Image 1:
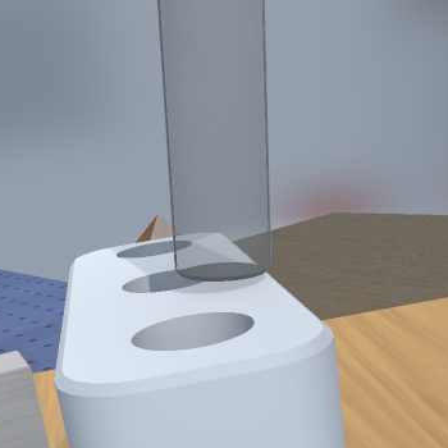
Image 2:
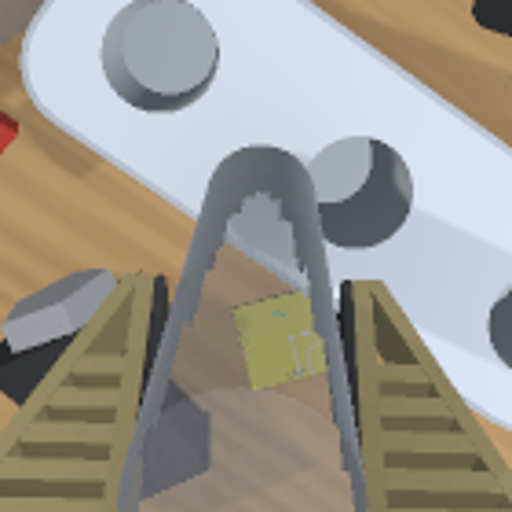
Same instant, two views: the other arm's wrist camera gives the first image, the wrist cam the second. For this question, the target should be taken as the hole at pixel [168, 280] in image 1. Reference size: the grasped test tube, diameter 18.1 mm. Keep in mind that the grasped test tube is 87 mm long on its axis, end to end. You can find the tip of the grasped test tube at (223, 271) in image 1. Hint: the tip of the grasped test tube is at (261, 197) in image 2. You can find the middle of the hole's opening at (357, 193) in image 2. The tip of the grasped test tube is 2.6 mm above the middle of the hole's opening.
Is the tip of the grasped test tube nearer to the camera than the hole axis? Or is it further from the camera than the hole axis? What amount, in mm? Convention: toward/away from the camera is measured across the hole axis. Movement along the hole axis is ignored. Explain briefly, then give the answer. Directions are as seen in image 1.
Image 1: tip at (223, 271), hole at (168, 280)
Image 2: tip at (261, 197), hole at (357, 193)
Let g be the gap along the axis, d the offset away from image 1's camera, and s the offset to the right in image 1
s ≈ 10.8 mm
In image 1 it looks -0.1 mm out along the axis: 0.98 g + 0.2 d - 0.01 s = -0.1
In image 2 it looks -9.9 mm out along the axis: 0.25 g + 0.96 d + 0.14 s = -9.9
Solving: g = 2.6 mm, d = -12.6 mm
=> 12.6 mm nearer
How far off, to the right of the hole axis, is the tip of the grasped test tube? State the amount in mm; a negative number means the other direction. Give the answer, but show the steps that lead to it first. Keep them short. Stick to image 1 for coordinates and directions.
Tip at (223, 271), hole at (168, 280)
Gap along the axis ≈ 2.6 mm
Pushed straight in, it lands at (225, 284)
Its miss has a component of 54.9 px to the right
Scale that way ≈ 5.09 px/mm
Offset = 54.9 / 5.09 = 10.8 mm
=> 10.8
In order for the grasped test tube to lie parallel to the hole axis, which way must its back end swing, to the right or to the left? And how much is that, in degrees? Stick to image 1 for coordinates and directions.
6° left
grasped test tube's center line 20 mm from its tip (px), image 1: (218, 162)
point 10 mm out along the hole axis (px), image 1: (160, 231)
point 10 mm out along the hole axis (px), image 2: (367, 205)
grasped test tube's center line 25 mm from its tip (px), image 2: (258, 243)
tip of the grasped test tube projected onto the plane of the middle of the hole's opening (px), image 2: (260, 194)
